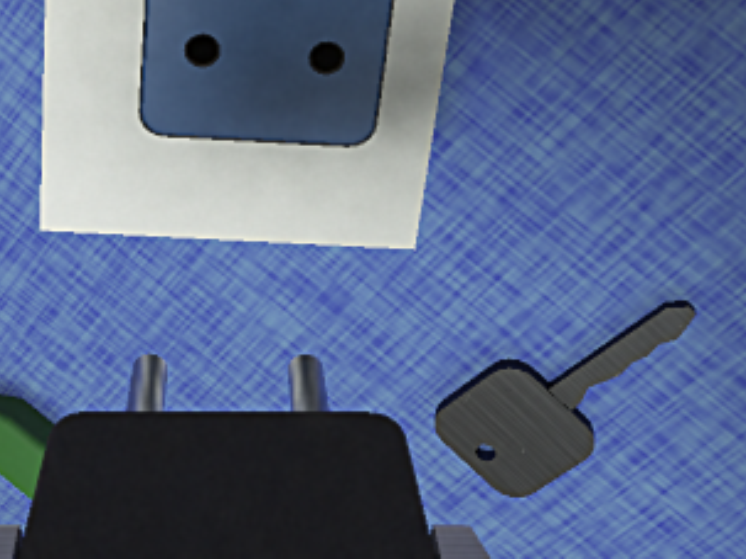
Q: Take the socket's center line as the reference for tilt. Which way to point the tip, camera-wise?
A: Toward the camera.
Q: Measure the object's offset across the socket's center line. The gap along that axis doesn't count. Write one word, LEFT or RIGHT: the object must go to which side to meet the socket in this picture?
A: RIGHT
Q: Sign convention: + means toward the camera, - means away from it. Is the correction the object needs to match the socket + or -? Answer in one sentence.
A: The correction is +.
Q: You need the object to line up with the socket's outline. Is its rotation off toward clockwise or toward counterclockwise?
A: It's off toward counterclockwise.
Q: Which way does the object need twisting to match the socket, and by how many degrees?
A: Clockwise, 4°
